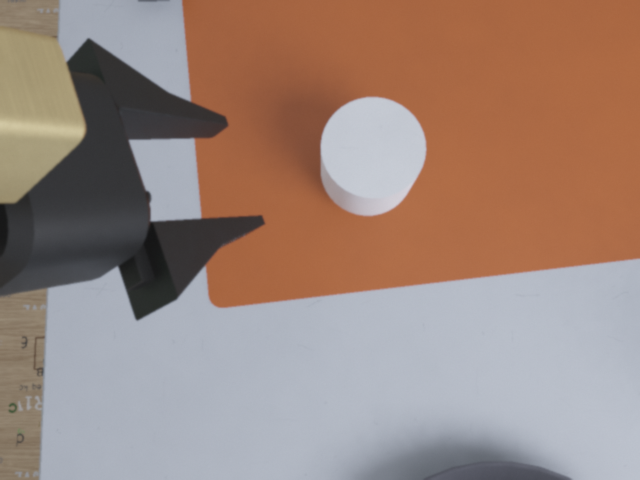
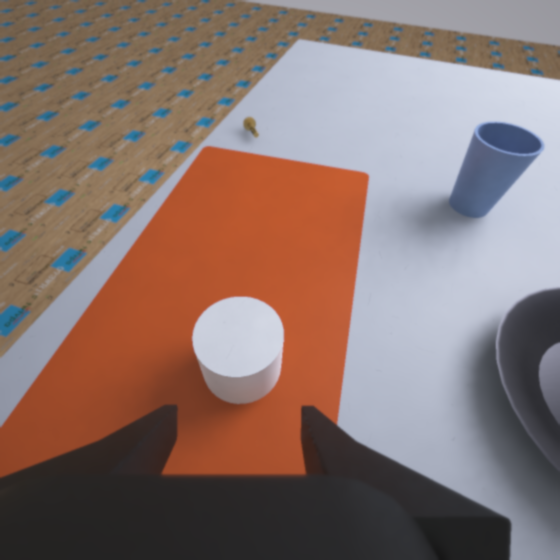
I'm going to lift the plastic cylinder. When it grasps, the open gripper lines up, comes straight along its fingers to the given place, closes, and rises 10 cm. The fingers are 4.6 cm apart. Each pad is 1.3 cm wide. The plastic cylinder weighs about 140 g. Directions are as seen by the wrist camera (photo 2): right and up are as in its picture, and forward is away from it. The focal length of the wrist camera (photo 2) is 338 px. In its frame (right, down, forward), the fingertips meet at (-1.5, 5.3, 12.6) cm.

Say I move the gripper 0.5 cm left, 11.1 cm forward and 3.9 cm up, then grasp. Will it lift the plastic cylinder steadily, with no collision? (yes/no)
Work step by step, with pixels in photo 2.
Open fingertips: (217, 300) and (283, 301)
Their height above the table: 6.4 cm
Way in: clear.
Between the pads: nothing. They close 1.1 cm short of it.
Answer: no

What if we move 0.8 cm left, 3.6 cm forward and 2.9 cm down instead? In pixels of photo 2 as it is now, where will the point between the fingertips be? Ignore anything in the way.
(231, 450)

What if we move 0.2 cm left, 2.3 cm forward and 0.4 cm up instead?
(242, 391)
